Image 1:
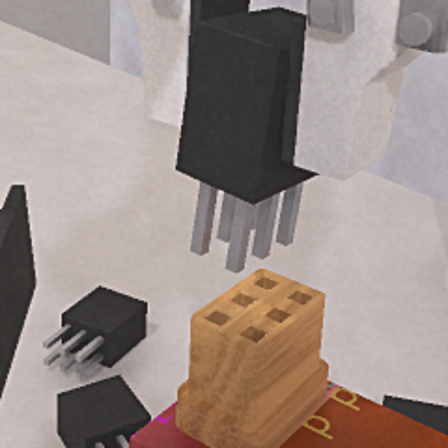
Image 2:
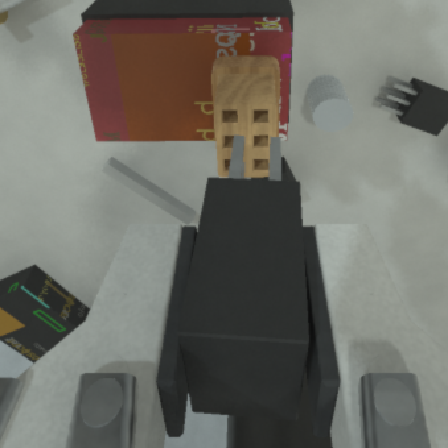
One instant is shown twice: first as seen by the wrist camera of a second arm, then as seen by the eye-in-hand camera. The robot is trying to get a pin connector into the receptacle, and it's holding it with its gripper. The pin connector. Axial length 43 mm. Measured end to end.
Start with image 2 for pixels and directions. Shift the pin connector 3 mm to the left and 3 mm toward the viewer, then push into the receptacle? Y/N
No. That move goes the wrong way. Swing the pin connector's rear end 4° to the right and 4° toward the viewer, pivoting on its tip. Shift the pin connector 3 mm to the left and 3 mm away from the viewer. Then guide it straight in.
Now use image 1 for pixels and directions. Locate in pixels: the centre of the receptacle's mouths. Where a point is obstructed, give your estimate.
[260, 305]
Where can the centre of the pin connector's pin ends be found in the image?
[242, 246]
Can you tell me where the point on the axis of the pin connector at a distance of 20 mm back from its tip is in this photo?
[259, 146]
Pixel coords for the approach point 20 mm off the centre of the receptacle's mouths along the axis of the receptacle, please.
[266, 210]
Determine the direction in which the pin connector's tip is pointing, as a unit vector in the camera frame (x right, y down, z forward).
[-0.15, 0.95, 0.29]
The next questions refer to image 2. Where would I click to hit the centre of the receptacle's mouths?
[246, 142]
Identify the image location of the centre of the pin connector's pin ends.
[257, 166]
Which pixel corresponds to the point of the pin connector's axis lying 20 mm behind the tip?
[252, 242]
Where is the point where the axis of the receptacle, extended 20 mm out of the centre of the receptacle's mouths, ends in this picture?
[245, 198]
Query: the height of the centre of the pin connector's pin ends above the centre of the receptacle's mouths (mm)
13
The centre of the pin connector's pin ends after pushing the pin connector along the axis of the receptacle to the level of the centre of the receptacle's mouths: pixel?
[256, 132]
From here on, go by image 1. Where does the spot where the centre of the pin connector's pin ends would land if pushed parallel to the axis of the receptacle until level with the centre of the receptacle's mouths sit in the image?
[239, 307]
